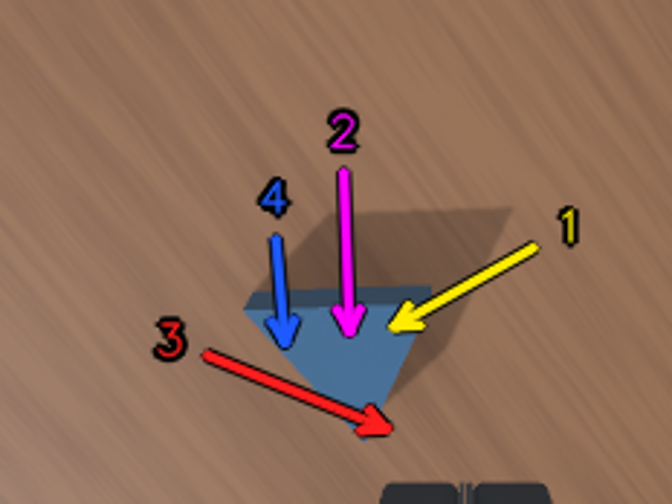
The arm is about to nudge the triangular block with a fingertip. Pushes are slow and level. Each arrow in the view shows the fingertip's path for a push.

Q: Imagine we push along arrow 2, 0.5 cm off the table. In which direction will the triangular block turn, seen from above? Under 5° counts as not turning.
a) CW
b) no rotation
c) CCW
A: b
